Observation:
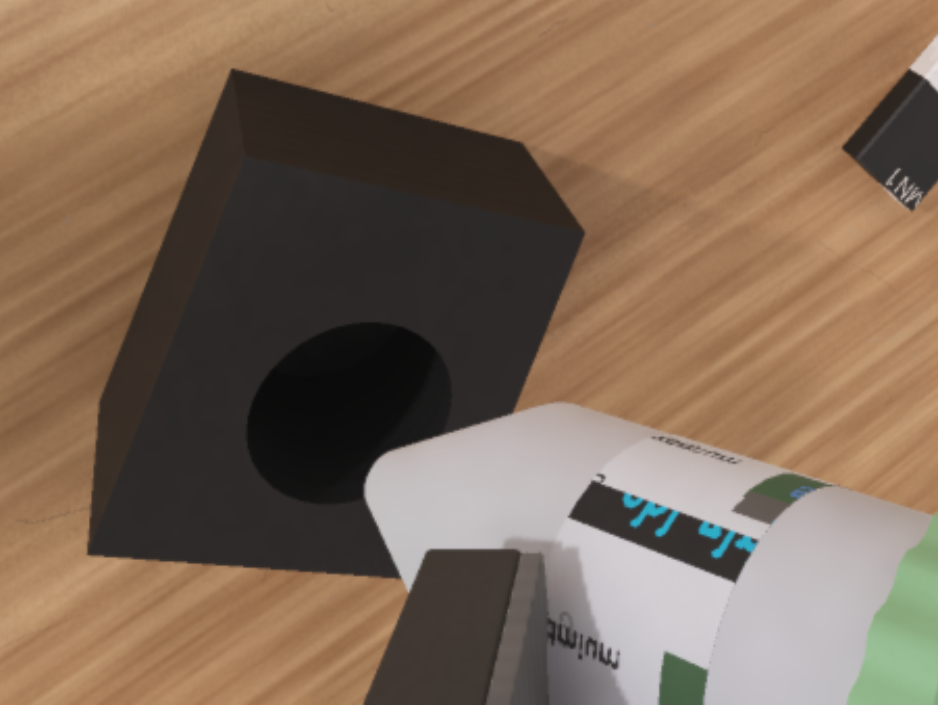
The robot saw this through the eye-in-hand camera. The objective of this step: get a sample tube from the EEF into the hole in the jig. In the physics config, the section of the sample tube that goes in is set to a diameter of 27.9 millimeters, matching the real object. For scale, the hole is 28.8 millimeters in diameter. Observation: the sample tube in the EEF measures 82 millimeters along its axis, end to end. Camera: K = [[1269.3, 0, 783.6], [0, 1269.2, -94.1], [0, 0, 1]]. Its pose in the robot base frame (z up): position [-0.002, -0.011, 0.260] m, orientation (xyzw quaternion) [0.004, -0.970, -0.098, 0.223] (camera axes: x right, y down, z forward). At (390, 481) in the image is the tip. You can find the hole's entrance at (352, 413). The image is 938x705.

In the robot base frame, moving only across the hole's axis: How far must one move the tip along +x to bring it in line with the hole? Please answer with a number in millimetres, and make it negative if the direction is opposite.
-0.4
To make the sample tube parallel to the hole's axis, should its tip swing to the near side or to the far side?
Near side
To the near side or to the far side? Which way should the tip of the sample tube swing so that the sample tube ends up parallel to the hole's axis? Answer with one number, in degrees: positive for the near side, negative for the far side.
6
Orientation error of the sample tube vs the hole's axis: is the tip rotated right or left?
Left
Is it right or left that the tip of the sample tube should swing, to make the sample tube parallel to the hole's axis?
Right
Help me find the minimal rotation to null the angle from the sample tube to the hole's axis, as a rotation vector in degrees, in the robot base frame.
[-11, 27, 0]
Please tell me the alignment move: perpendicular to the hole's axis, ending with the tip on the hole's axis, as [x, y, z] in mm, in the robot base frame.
[-0.4, 14.5, 0.0]
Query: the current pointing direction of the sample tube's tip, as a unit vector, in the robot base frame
[0.45, 0.18, -0.87]
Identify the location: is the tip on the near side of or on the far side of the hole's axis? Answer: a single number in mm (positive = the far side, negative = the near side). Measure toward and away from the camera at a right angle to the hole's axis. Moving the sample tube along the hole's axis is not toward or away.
-14.3
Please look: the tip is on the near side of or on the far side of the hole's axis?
Near side
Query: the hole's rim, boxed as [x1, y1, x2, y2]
[246, 322, 451, 504]
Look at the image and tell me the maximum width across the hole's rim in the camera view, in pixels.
216 px
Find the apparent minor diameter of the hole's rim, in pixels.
168 px
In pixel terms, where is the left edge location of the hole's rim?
(249, 452)
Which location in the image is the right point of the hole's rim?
(449, 377)
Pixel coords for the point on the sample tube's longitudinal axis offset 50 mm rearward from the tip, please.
(713, 615)
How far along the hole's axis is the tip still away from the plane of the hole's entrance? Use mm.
38.6 mm
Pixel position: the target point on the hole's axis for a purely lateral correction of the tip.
(395, 588)
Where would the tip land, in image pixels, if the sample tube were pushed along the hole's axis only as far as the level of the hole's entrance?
(348, 323)
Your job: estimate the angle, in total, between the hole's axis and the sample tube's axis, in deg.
29°
